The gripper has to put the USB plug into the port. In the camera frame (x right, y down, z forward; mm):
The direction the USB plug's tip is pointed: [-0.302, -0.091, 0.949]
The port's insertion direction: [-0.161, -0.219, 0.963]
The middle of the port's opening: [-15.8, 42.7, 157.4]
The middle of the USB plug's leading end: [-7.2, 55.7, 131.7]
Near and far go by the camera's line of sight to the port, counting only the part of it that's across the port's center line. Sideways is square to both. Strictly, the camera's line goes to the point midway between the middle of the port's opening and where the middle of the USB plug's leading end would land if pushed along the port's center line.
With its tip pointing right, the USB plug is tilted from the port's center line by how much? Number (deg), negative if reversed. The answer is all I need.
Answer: -9
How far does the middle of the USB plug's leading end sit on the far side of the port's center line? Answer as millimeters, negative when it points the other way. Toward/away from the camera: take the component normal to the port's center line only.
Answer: 7.4
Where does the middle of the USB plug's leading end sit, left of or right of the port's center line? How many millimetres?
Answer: 3.1 mm right
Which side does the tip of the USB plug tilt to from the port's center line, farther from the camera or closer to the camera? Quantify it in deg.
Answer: 6° farther
